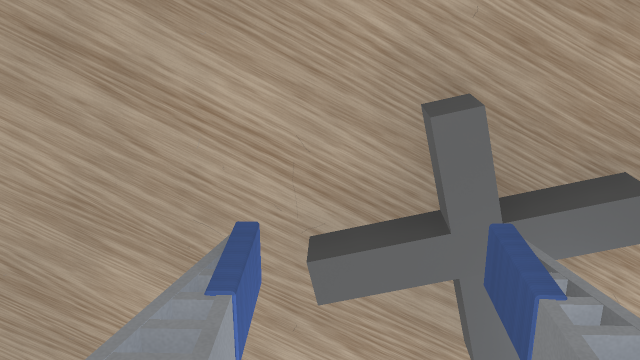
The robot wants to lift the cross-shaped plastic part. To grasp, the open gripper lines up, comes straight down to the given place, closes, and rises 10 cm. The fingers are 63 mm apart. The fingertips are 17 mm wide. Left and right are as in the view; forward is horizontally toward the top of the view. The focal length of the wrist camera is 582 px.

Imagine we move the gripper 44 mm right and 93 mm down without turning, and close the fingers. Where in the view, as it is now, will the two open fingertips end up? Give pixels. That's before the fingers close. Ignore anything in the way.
[390, 161] and [538, 162]

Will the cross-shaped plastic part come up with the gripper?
Yes.
